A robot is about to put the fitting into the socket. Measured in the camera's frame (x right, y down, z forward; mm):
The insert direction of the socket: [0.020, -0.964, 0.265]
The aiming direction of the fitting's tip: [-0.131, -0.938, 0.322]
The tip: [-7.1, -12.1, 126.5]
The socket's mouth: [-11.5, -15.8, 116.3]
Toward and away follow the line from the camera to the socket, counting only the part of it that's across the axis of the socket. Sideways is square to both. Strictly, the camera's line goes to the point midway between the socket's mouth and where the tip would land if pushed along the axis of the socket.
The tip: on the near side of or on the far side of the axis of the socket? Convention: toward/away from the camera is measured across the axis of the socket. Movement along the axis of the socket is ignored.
Far side

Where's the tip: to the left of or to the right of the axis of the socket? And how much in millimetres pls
5 mm right

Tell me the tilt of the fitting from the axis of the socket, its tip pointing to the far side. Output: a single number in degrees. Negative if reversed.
+4

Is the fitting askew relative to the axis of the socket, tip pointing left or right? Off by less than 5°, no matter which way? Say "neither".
Left
